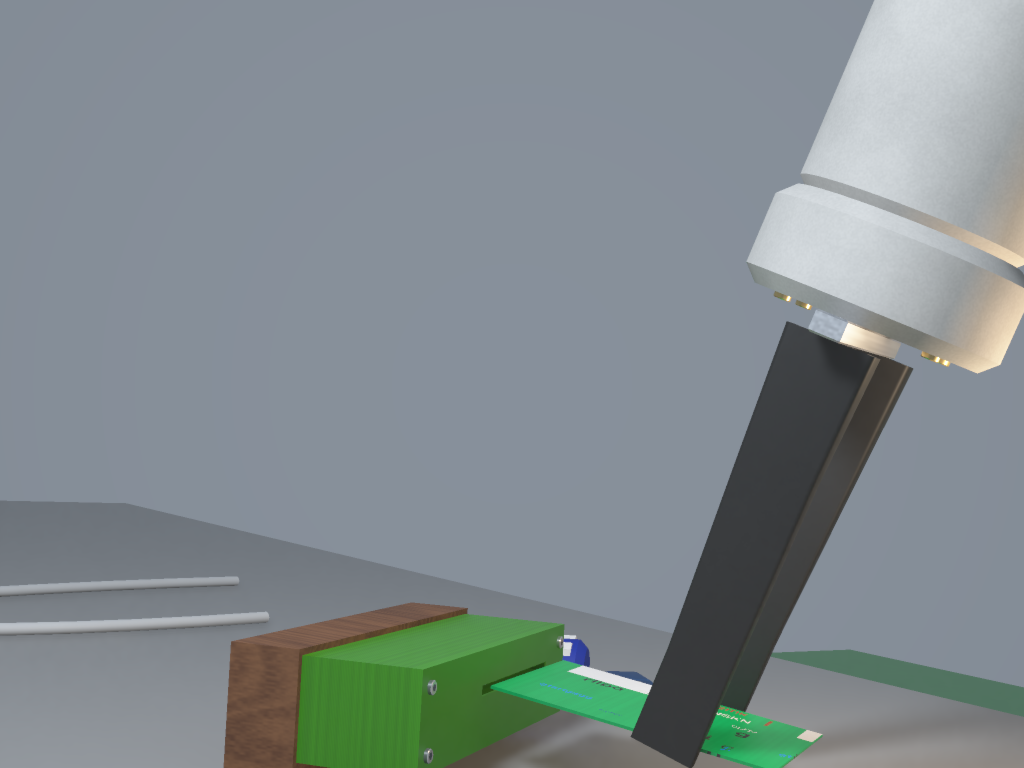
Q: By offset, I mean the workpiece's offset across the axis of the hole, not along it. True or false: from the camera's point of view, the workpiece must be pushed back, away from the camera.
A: True

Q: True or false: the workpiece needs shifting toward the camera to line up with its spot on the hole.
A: False

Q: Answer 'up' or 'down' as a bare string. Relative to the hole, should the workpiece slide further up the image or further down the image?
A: down

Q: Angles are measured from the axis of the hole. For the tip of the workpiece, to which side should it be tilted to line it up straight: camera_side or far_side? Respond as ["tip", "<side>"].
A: ["tip", "camera_side"]

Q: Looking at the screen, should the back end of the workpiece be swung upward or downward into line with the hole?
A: upward

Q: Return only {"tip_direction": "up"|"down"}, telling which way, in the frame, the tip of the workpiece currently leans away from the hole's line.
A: {"tip_direction": "up"}
